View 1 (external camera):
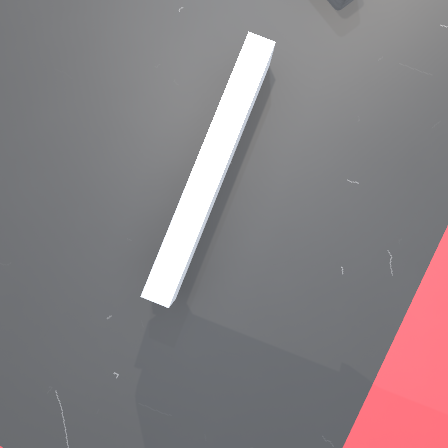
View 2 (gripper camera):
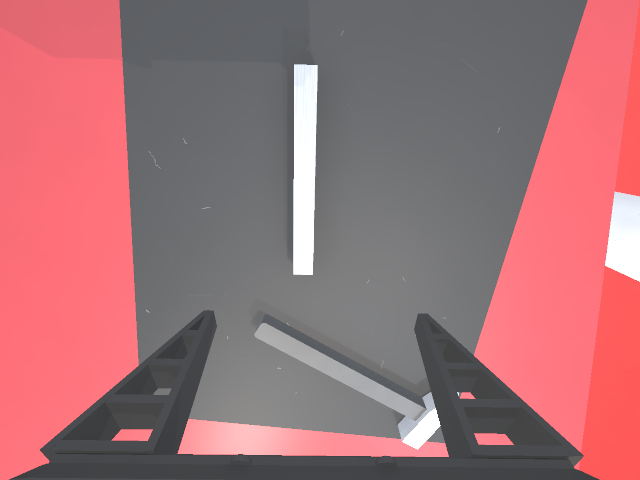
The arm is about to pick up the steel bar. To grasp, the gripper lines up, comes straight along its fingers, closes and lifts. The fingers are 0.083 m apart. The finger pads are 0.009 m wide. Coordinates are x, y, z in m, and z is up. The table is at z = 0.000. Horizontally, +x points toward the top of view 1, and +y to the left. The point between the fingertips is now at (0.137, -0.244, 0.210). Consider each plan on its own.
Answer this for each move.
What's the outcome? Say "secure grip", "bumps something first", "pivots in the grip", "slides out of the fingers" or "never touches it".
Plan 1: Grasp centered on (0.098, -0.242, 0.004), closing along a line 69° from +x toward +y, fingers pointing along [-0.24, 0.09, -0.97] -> secure grip
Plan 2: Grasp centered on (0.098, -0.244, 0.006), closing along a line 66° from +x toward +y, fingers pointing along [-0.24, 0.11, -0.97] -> secure grip
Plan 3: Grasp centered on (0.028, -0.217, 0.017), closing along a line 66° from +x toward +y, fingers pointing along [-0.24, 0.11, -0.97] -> pivots in the grip
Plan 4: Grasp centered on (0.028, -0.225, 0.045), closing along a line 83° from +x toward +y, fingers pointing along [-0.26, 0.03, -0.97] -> never touches it
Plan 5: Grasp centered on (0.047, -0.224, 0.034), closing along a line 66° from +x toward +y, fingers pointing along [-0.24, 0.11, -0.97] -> never touches it
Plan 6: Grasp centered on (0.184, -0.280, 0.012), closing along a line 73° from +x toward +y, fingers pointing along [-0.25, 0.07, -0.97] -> pivots in the grip
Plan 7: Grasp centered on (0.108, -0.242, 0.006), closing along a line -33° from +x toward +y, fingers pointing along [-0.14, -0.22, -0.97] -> bumps something first
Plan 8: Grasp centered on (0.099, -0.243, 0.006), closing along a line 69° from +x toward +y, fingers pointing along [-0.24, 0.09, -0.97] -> secure grip
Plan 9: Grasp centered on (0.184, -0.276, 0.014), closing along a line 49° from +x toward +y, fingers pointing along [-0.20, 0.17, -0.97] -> pivots in the grip
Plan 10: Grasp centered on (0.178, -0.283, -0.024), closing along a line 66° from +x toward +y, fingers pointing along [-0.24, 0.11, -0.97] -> bumps something first
